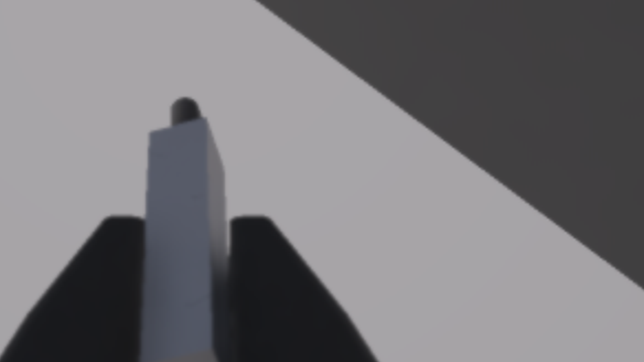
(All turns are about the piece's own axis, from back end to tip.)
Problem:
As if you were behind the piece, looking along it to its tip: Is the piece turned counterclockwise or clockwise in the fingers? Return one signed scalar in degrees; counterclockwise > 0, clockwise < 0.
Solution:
+17
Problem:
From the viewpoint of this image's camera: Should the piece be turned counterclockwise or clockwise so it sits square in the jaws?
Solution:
clockwise
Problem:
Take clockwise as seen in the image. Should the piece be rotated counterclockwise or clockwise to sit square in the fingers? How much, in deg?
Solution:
clockwise, 17°
